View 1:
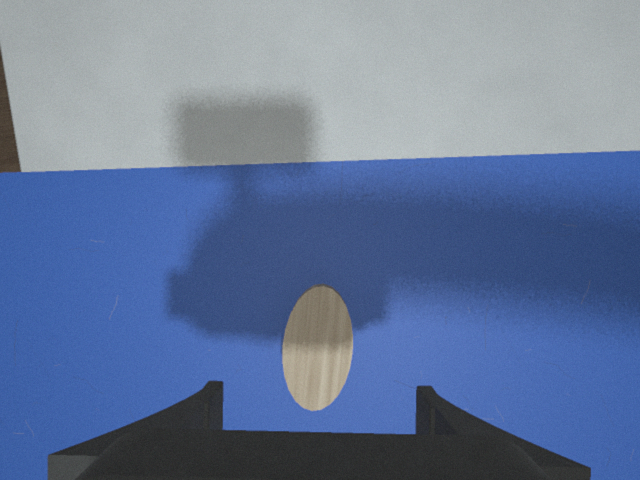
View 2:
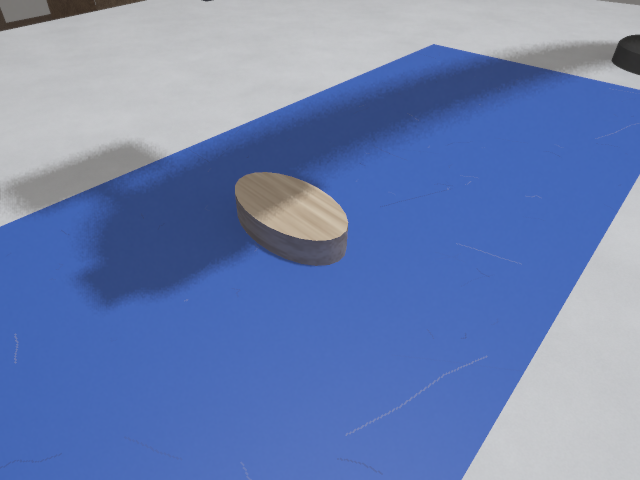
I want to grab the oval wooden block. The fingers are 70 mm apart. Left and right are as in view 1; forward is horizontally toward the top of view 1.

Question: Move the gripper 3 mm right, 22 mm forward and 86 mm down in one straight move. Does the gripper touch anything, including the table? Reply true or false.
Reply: false

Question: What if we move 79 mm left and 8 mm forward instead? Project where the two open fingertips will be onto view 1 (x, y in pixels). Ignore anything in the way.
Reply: [8, 384] and [199, 388]

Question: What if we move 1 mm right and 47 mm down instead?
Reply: [247, 368] and [395, 371]

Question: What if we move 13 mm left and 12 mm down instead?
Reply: [198, 394] and [376, 398]
